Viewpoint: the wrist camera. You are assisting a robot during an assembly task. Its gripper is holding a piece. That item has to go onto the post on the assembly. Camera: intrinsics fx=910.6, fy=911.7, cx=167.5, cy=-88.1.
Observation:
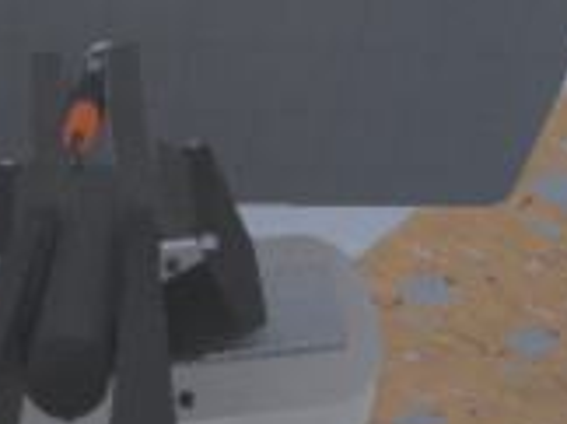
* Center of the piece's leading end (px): (98,191)
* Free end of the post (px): (72,153)
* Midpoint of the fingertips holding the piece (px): (92,226)
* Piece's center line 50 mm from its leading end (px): (72,343)
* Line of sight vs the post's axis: 20°
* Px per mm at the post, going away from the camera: 5.1
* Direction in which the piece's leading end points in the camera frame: [-0.01, -0.07, 1.00]
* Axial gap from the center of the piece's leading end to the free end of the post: 12 mm
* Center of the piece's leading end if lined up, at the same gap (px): (64,176)
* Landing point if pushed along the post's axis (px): (103,167)
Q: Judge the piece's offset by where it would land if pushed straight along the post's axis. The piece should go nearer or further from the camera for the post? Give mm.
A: Nearer, 1 mm.
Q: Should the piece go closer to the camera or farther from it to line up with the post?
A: Closer
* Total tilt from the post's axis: 1°
